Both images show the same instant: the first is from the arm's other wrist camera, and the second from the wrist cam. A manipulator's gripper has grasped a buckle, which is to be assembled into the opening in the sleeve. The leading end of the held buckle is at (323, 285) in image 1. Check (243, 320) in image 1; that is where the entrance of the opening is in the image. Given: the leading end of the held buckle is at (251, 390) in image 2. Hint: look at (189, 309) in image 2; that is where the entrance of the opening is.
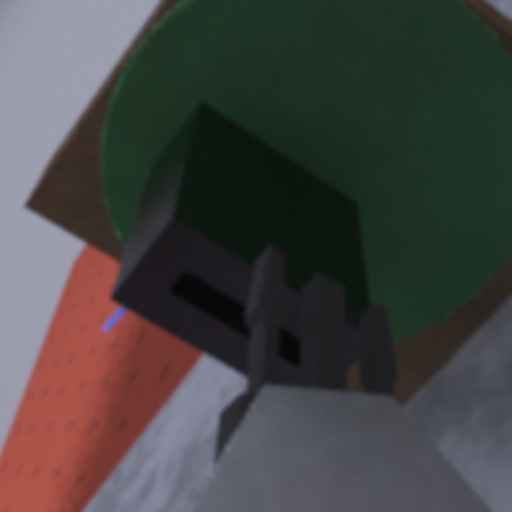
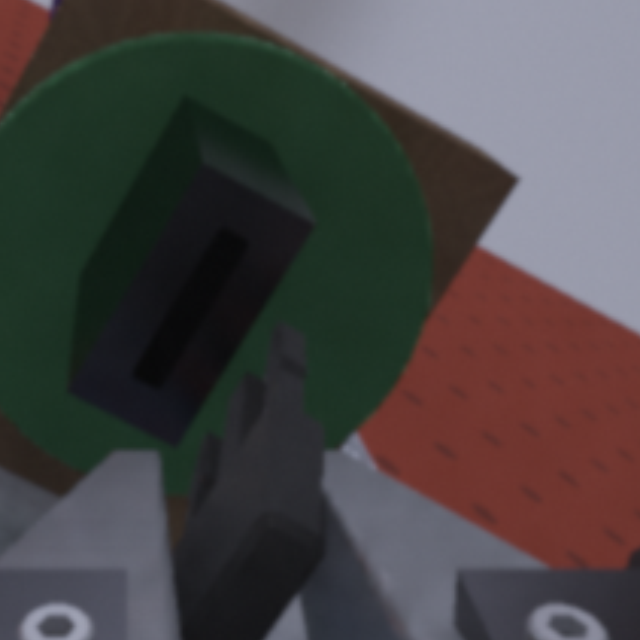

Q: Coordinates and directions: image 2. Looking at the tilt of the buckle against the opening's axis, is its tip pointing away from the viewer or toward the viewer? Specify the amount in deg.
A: away, 2°
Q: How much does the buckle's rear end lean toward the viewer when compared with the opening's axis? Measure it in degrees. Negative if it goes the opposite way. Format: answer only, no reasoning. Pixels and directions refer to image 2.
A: 2
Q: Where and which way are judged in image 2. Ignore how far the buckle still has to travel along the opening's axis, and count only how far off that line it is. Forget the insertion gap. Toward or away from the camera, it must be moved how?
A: Toward the camera
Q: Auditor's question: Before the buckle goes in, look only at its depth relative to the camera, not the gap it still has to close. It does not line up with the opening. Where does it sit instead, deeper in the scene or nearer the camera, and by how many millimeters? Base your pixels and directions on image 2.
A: Deeper in the scene, 13.1 mm
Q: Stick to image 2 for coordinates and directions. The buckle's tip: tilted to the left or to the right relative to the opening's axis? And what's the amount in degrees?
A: right, 9°
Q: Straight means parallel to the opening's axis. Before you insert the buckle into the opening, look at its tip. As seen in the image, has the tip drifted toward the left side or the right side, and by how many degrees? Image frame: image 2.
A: The right side, 9 degrees
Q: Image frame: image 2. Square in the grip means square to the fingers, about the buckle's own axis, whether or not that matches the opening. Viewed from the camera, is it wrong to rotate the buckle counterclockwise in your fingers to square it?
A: No
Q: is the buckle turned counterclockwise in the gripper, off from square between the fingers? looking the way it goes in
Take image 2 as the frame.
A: no
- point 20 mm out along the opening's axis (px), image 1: (236, 406)
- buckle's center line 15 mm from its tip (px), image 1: (323, 359)
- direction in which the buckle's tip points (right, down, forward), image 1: [0.01, -0.55, 0.83]
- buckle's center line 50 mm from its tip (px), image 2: (223, 623)
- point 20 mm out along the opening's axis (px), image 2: (199, 373)
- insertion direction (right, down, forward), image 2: [0.00, -0.21, 0.98]
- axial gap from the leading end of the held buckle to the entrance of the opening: 1.3 mm
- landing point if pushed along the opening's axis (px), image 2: (250, 386)
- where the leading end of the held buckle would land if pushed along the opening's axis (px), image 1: (322, 280)
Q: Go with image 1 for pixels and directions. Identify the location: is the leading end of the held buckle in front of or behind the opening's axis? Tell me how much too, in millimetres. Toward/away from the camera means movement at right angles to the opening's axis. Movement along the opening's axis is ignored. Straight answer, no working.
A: in front, 7.8 mm
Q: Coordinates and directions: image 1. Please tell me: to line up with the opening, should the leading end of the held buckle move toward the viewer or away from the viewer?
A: away
